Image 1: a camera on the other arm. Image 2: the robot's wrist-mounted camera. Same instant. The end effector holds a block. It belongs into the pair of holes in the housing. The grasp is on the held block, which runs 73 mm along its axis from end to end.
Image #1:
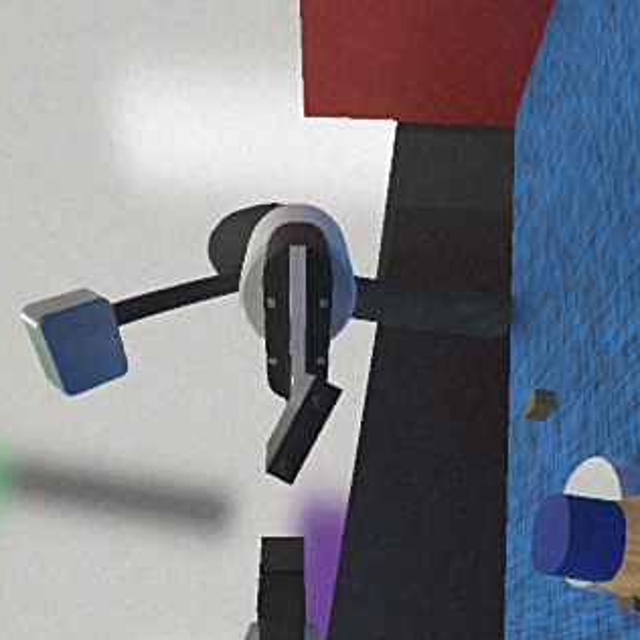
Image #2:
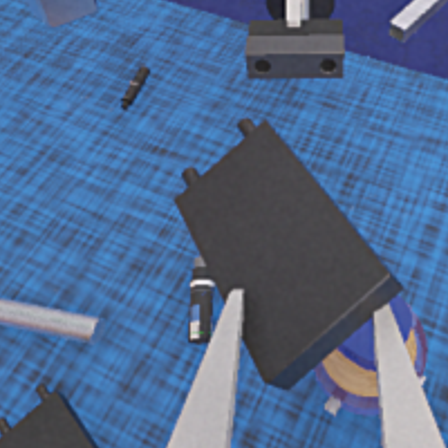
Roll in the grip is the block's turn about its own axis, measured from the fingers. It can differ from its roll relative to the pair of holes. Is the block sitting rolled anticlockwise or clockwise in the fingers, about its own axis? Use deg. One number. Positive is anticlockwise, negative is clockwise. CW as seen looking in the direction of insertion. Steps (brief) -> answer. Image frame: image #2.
Across its tip, its midline runs from (182, 177) to (249, 118)
Square in the fingers, that would run from (173, 163) to (257, 133)
So it's rolled about 29° anticlockwise
Answer: 29

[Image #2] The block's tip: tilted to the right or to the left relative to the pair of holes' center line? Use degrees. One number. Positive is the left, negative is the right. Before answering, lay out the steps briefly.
Tip at (216, 148)
50 mm back along its center line: (289, 261)
If it were straight, that would be at (189, 290)
The difference has a component of 96.2 px to the right
At about 4.08 px/mm, that's 96.2 / 4.08 = 23.6 mm
Its tail end leans asin(23.6 / 50) = 28° that way, so its tip points to the left
Answer: 28

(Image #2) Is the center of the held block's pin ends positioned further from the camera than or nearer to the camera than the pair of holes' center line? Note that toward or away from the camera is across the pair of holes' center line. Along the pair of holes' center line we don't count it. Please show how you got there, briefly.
Image #2: tip at (216, 148), pair of holes at (295, 66)
Image #1: tip at (305, 436), pair of holes at (284, 574)
Let g be the gap along the axis, d the offset away from image #2's camera, and s the offset to the right in image #2
s ≈ -22.6 mm
In image #2 it looks 26.3 mm out along the axis: 0.58 g + 0.81 d + 0.09 s = 26.3
In image #1 it looks 41.8 mm out along the axis: 0.81 g + 0.12 d - 0.58 s = 41.8
Solving: g = 33.8 mm, d = 10.8 mm
Answer: Further

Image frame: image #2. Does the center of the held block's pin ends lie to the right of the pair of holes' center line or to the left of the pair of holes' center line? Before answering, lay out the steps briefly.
Tip at (216, 148), pair of holes at (295, 66)
Gap along the axis ≈ 34.0 mm
Pushed straight in, it lands at (228, 82)
Its miss has a component of 64.1 px to the left
Scale that way ≈ 2.84 px/mm
Offset = 64.1 / 2.84 = 22.6 mm
Answer: Left

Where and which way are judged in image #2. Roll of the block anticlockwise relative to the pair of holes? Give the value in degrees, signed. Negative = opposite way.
29

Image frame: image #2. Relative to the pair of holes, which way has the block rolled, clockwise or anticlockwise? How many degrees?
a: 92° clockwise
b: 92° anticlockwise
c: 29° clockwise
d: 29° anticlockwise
d

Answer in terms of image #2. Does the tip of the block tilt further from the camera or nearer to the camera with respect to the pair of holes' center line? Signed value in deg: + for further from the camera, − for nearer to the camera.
9

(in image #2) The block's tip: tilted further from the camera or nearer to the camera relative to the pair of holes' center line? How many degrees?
Further, 9°
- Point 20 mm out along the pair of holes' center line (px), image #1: (285, 523)
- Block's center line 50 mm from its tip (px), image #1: (297, 419)
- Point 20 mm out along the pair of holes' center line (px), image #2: (293, 102)
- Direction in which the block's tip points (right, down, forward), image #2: [-0.49, -0.56, 0.66]
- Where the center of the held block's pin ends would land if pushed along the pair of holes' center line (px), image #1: (307, 517)

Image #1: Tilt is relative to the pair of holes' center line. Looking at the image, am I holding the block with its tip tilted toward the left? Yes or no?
No

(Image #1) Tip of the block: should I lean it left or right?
Left.
